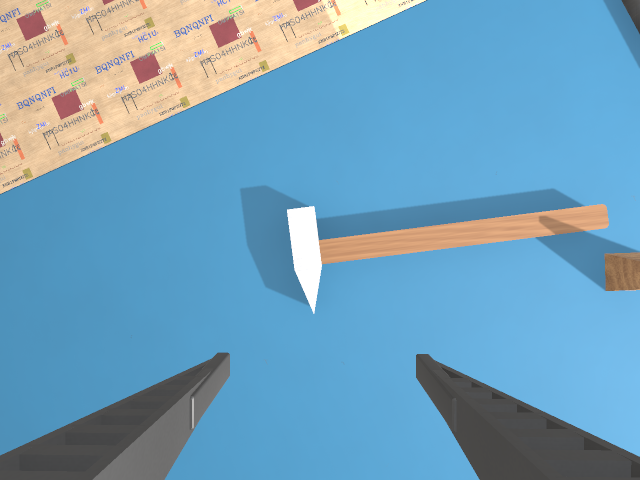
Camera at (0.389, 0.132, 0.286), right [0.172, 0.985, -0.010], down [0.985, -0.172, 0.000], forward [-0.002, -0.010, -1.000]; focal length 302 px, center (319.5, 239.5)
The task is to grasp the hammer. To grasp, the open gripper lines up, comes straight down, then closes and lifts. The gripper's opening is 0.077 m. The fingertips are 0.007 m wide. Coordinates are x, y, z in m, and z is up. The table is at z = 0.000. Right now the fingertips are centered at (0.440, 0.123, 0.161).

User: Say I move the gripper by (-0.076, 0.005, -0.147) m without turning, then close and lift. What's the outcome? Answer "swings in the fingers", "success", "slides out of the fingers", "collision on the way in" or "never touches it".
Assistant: success
